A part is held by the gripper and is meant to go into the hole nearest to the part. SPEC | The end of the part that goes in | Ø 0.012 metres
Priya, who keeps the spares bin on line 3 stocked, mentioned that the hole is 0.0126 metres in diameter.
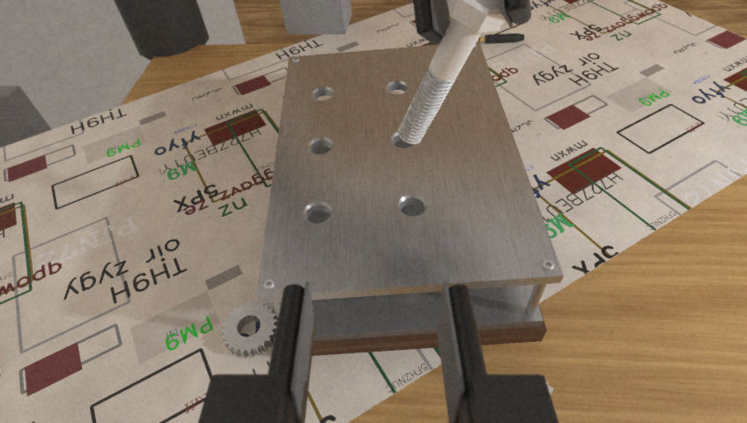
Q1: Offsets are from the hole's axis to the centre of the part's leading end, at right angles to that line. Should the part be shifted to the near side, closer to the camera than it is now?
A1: Yes
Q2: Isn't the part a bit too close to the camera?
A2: No
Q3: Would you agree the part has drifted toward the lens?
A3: No
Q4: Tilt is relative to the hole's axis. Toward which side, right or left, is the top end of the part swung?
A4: right
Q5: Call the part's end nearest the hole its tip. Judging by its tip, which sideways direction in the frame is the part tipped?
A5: Left
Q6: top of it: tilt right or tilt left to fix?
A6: left
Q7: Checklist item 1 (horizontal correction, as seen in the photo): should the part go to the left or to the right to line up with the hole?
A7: Right
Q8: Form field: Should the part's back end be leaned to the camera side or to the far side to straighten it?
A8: The back end should be leaned 3° to the far side.
